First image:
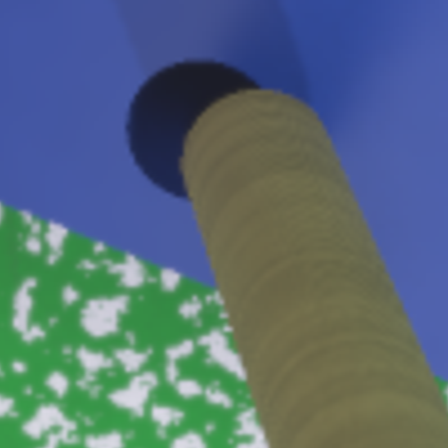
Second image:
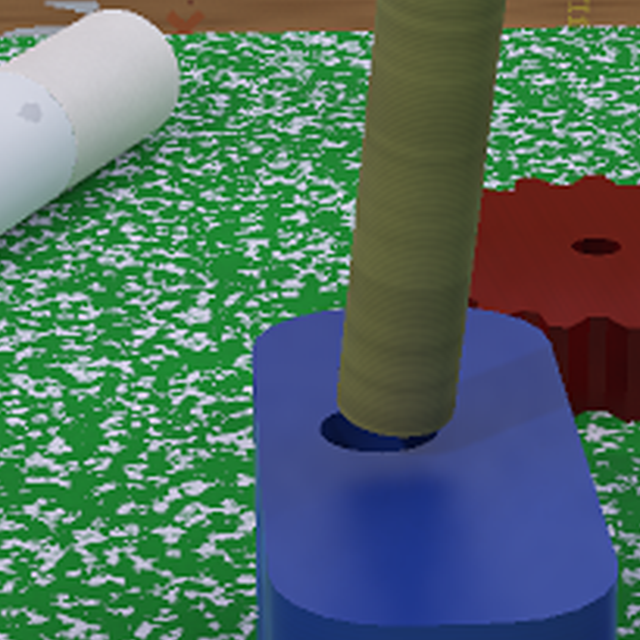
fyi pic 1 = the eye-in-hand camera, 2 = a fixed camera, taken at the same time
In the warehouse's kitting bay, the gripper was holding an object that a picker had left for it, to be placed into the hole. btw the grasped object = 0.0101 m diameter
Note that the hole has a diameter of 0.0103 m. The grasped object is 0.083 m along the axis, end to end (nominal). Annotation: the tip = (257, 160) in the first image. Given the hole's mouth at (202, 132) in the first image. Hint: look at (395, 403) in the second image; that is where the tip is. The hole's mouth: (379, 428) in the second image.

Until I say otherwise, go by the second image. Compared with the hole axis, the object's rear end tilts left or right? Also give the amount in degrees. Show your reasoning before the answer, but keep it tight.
Tip at (395, 403)
30 mm back along its center line: (431, 87)
If it were straight, that would be at (394, 59)
The difference has a component of 36.1 px right
At about 12.47 px/mm, that's 36.1 / 12.47 = 2.9 mm
Its rear end leans asin(2.9 / 30) = 6° that way, so its tip points left
=> Right, 6 deg

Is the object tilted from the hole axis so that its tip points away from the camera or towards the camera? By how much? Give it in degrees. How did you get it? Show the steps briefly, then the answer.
If it were straight, the object would be seen about 67° from end-on
It's seen about 57° from end-on
Its rear end leans 67 - 57 = 10° towards the camera, so its tip points away from the camera
=> Away, 10 deg

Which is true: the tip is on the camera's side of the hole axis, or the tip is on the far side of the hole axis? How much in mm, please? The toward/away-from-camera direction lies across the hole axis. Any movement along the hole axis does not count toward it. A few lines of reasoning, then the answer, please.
The second image: tip at (395, 403), hole at (379, 428)
The first image: tip at (257, 160), hole at (202, 132)
Let g be the gap along the axis, d the offset away from the second image's camera, and s the offset to the right in the second image
s ≈ 1.4 mm
In the second image it looks 2.1 mm out along the axis: 0.92 g + 0.39 d = 2.1
In the first image it looks 4.0 mm across the axis (right is positive): -0.97 d + 0.23 s = 4.0
Solving: g = 3.9 mm, d = -3.8 mm
=> Camera's side, 3.8 mm
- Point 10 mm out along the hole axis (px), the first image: (189, 190)
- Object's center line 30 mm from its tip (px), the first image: (330, 356)
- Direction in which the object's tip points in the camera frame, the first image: [-0.21, -0.47, 0.86]
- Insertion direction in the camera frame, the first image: [0.00, -0.48, 0.88]
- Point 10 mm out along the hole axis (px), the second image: (378, 319)
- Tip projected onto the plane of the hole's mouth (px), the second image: (395, 445)
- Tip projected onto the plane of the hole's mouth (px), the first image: (261, 138)
